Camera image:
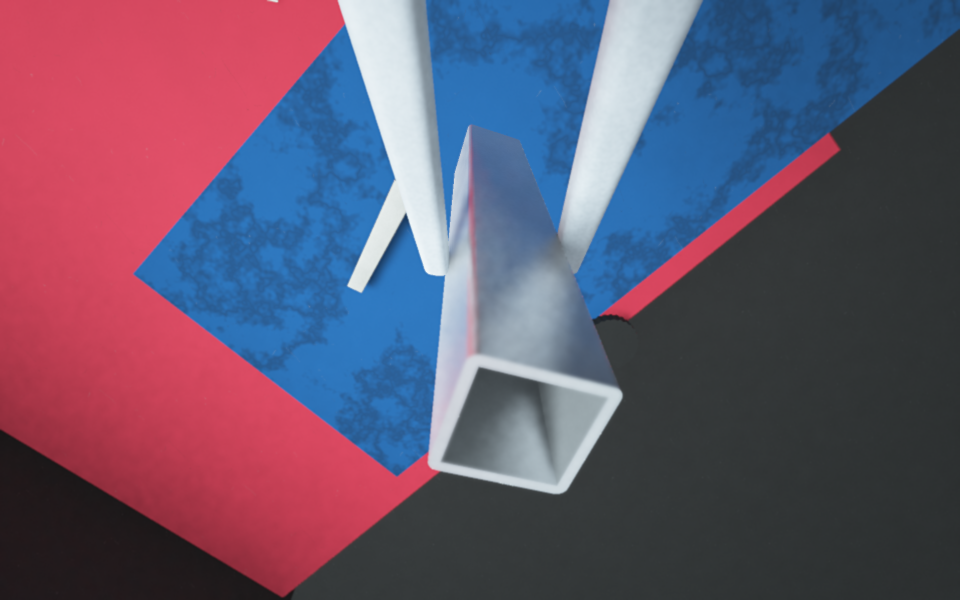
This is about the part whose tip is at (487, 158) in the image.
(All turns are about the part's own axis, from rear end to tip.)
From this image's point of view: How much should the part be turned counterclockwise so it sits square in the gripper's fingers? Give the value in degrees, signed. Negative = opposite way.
17.7
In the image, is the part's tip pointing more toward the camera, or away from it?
Away
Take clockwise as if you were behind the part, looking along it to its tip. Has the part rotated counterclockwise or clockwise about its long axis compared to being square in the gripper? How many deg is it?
17.7° clockwise
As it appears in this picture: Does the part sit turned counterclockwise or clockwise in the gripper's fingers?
Clockwise
